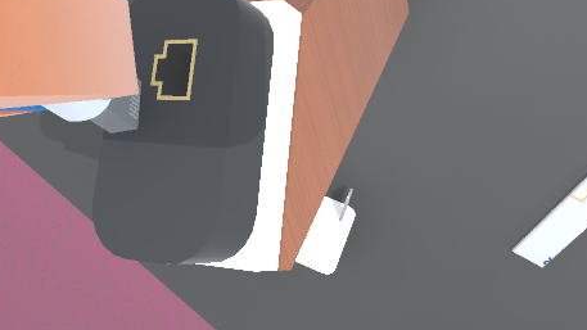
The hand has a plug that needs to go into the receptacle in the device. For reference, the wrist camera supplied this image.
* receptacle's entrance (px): [177, 69]
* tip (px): [126, 107]
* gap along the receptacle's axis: 3 mm
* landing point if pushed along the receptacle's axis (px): [134, 109]
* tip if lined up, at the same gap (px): [170, 66]

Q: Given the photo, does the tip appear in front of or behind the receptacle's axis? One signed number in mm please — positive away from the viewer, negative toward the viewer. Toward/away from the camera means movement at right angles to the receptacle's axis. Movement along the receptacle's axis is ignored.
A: +7

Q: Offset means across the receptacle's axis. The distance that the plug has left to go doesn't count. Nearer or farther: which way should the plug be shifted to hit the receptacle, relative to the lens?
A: Nearer

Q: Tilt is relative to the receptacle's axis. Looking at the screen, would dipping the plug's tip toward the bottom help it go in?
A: No

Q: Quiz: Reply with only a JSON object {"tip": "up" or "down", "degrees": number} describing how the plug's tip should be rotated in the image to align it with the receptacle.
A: {"tip": "up", "degrees": 12.5}

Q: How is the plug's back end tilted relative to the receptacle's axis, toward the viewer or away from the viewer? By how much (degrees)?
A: 2.8° toward

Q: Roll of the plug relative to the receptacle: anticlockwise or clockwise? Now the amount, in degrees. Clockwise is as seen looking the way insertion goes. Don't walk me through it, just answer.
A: 11.6° anticlockwise

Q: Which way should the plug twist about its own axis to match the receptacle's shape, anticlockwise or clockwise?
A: clockwise

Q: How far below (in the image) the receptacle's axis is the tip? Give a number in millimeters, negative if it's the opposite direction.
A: +12

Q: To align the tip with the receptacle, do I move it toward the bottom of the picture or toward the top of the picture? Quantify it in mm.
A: 12 mm up
